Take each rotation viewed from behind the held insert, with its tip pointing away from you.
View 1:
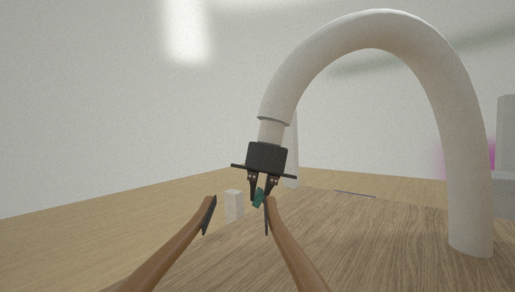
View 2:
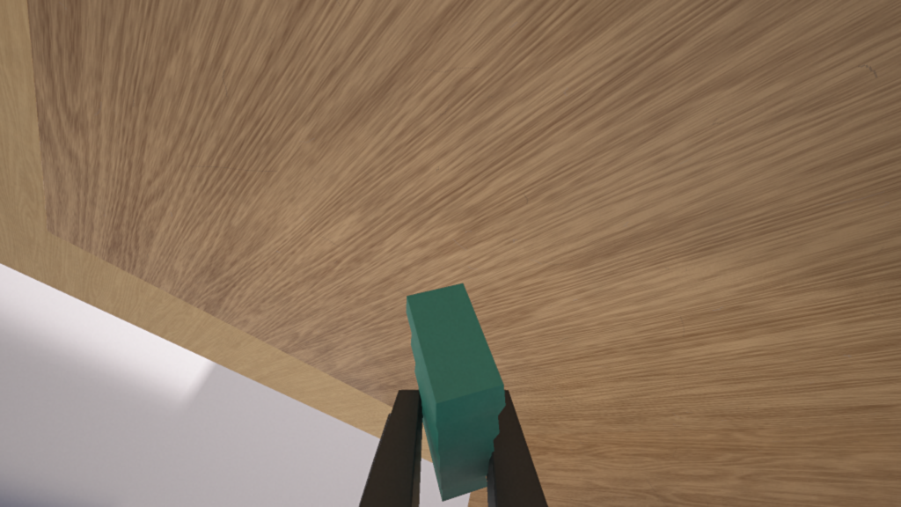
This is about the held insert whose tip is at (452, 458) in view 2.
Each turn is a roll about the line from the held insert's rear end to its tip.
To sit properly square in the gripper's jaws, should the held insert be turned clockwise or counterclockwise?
clockwise

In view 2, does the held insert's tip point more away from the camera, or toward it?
away

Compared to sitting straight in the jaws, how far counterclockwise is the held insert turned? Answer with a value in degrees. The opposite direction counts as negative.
16
